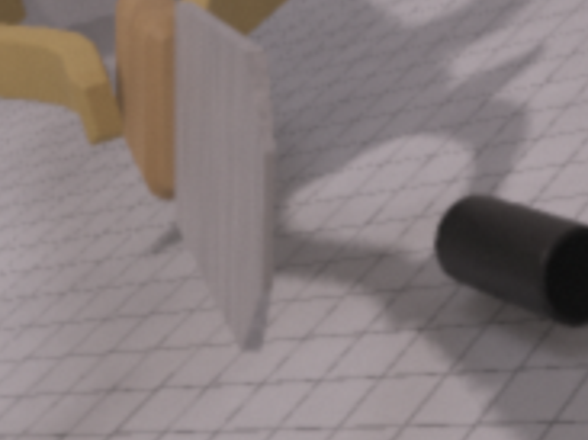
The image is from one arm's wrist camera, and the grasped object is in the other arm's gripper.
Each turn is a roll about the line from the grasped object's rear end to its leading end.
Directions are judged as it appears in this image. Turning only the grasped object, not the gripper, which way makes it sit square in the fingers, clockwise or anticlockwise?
Anticlockwise
